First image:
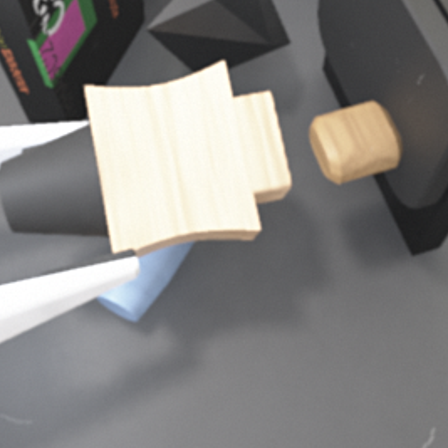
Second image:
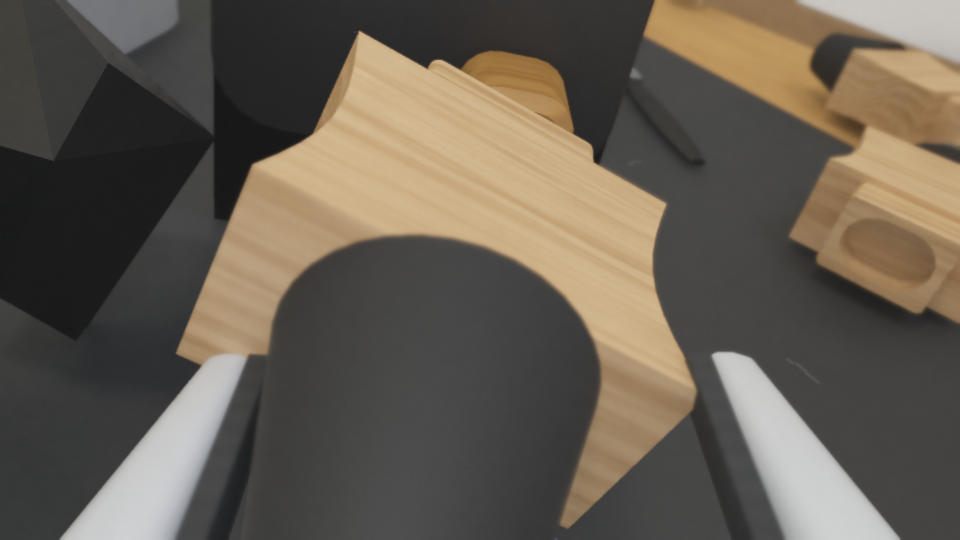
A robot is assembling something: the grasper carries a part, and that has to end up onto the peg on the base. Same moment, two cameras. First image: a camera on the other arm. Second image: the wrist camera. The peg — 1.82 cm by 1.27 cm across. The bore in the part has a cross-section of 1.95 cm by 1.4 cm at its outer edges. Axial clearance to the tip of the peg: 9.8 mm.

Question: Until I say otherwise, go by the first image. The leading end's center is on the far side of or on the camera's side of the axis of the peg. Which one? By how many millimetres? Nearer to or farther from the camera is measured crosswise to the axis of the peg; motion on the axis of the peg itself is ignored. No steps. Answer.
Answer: 1.7 mm to the far side
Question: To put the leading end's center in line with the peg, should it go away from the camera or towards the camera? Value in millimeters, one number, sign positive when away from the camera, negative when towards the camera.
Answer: -1.7
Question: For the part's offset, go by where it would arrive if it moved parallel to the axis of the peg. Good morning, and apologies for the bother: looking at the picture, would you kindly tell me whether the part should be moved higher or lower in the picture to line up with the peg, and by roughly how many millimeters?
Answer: Lower, by 4.3 mm
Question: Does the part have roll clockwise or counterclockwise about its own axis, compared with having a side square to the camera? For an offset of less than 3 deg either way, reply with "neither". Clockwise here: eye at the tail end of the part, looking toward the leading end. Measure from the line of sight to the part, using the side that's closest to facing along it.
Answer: Counterclockwise
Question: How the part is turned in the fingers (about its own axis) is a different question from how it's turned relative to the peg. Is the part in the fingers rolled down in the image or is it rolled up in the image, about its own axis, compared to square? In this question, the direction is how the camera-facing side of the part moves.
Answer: Down
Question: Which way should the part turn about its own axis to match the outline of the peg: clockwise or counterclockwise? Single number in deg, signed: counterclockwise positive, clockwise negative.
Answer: 17.0
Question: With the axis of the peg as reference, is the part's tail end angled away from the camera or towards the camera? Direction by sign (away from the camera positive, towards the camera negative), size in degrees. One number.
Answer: 2.3
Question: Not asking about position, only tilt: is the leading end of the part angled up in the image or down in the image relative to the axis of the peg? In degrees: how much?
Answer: 5.1 deg down
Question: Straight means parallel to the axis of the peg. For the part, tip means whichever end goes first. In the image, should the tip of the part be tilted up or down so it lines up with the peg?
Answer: up
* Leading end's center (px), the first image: (276, 146)
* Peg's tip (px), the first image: (319, 152)
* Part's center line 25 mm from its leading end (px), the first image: (178, 165)
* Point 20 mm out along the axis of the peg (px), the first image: (243, 174)
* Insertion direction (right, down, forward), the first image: [0.96, -0.27, 0.10]
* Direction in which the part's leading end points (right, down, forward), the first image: [0.98, -0.19, 0.06]
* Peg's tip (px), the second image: (513, 136)
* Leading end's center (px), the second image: (483, 158)
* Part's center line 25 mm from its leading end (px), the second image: (460, 259)
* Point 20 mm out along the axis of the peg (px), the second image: (517, 205)
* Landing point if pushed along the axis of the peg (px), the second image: (483, 127)
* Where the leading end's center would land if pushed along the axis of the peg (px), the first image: (313, 136)
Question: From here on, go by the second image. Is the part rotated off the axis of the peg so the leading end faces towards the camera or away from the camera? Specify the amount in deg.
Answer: 1.6 deg away
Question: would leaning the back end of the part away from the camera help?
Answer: yes
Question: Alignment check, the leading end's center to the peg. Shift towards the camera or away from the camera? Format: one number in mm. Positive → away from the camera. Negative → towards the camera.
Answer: 1.6
